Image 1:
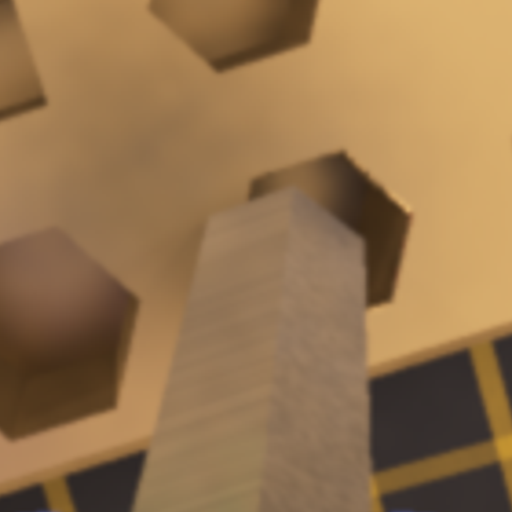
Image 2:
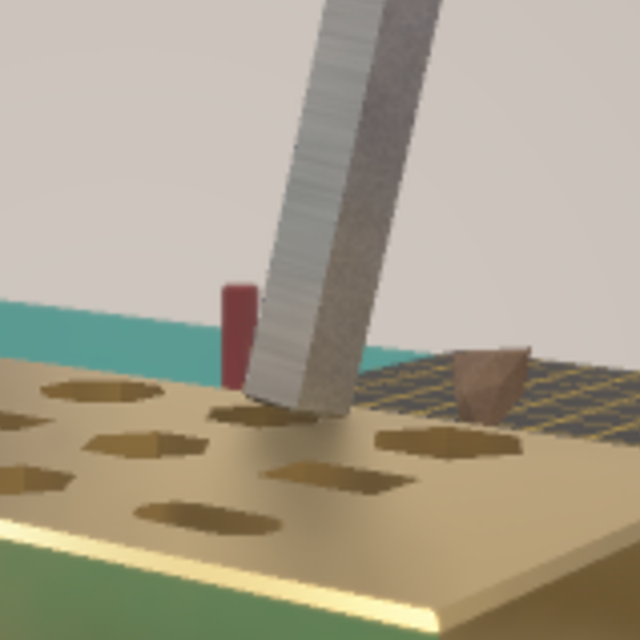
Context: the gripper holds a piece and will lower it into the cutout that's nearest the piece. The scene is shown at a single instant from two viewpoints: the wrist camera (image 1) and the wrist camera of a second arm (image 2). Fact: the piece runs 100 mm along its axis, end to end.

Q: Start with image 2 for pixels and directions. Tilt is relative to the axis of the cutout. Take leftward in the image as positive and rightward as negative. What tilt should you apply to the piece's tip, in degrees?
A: -11°

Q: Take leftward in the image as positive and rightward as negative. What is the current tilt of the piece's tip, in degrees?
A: 11°

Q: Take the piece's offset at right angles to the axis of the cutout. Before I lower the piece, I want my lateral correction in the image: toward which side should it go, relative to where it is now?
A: The left.

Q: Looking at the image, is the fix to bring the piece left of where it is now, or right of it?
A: The fix is to bring it left.

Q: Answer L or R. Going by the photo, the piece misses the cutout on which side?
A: R

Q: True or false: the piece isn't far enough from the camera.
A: True

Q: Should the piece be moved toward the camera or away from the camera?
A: away from the camera

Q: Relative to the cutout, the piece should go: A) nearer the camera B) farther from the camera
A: B
